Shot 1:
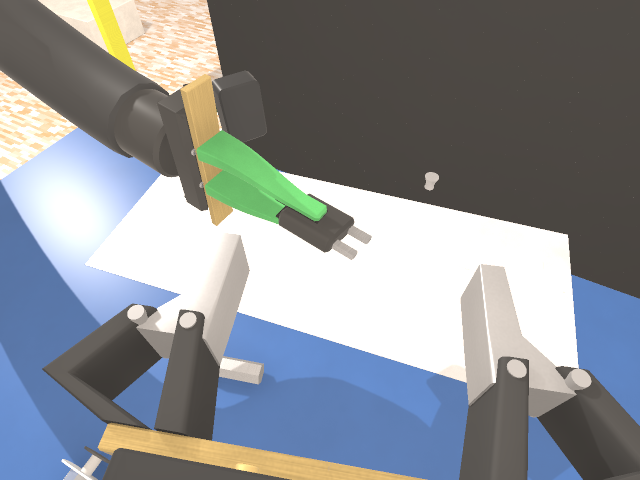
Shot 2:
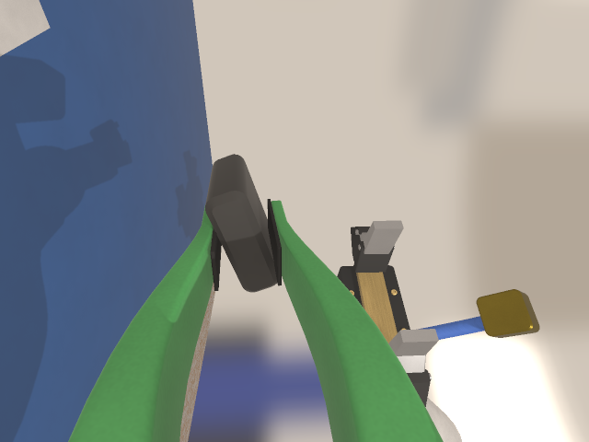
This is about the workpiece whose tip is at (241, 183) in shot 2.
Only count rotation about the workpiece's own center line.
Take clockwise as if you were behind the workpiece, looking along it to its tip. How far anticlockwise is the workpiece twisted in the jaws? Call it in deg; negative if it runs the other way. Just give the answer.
18

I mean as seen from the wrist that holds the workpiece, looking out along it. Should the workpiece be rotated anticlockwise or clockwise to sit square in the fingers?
clockwise

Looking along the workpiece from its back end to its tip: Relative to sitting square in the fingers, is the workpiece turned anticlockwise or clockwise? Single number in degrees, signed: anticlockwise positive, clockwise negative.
18

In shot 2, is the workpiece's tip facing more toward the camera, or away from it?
away
